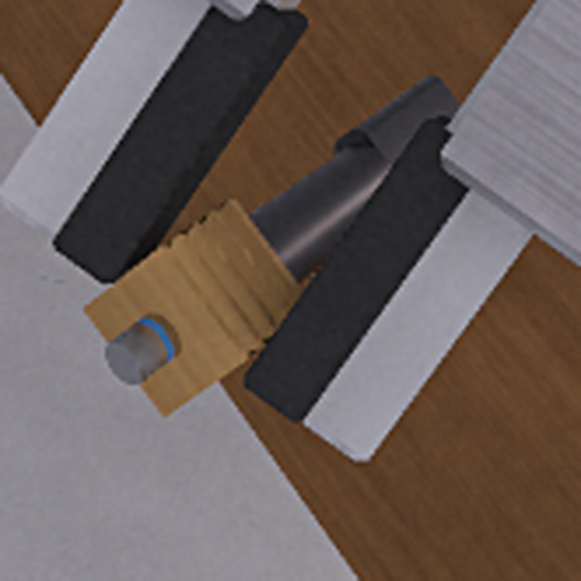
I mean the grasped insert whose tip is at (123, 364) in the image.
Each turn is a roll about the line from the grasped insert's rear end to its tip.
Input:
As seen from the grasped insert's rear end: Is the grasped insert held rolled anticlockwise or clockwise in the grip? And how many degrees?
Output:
17 degrees anticlockwise

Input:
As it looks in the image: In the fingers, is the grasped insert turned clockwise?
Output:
Yes
